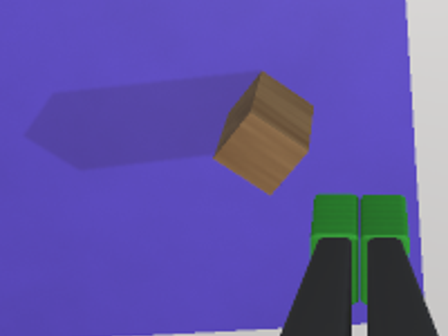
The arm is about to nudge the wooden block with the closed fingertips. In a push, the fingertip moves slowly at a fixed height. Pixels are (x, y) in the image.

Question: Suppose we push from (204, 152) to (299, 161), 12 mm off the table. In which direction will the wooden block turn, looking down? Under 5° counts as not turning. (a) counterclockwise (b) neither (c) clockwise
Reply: a
